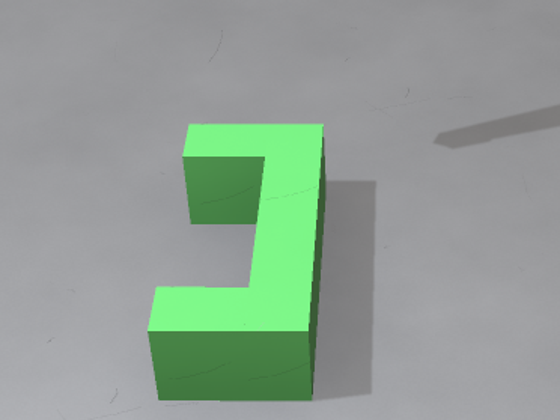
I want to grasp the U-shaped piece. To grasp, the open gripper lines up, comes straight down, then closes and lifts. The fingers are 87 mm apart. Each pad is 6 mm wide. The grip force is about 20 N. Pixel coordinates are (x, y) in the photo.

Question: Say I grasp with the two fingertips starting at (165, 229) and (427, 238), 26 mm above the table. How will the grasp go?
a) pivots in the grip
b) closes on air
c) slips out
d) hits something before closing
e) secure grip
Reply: e
